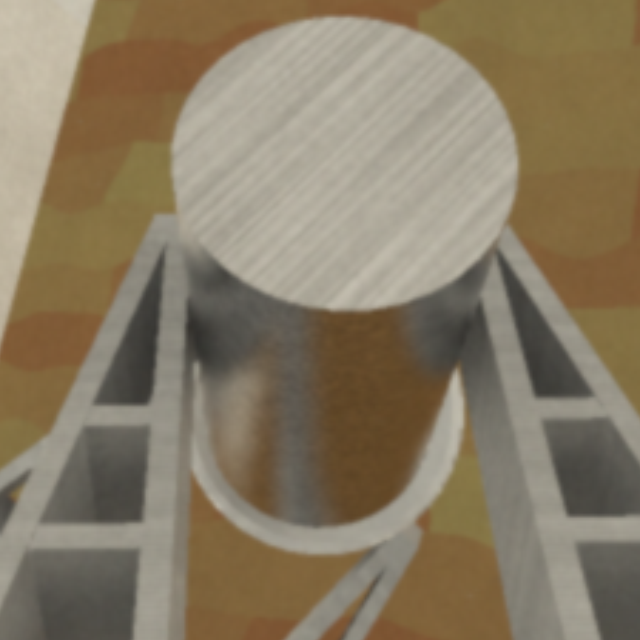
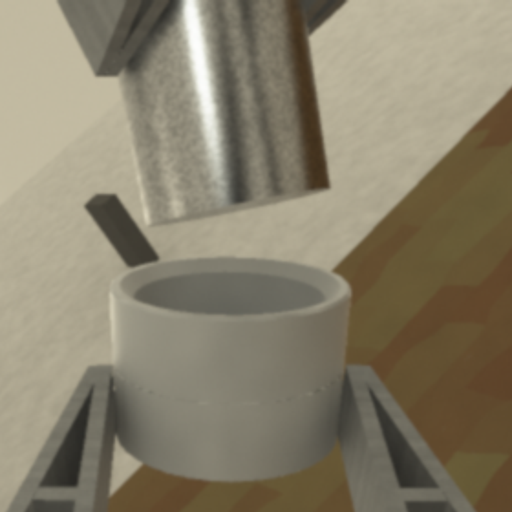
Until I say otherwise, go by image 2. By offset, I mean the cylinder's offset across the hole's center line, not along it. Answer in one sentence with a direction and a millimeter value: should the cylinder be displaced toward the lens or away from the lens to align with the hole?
It should be displaced 1.9 mm away from the lens.
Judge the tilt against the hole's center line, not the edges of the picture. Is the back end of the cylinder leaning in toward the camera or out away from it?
away
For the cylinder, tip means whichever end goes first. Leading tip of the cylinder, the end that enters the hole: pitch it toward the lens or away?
Away
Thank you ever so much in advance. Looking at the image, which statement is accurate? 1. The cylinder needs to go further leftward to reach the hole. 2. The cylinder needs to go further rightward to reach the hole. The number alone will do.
1
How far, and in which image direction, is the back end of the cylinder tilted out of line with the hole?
12° to the left
